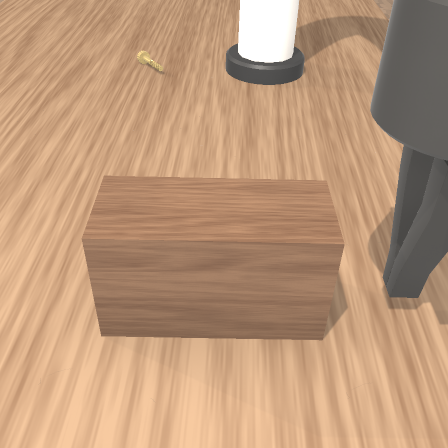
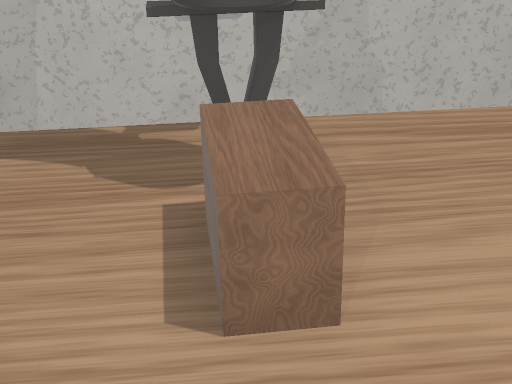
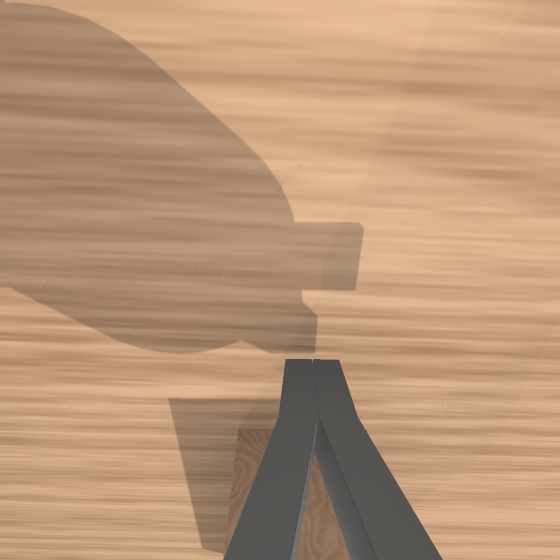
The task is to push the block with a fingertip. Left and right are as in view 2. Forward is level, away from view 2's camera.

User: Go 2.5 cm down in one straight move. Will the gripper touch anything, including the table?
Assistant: Yes
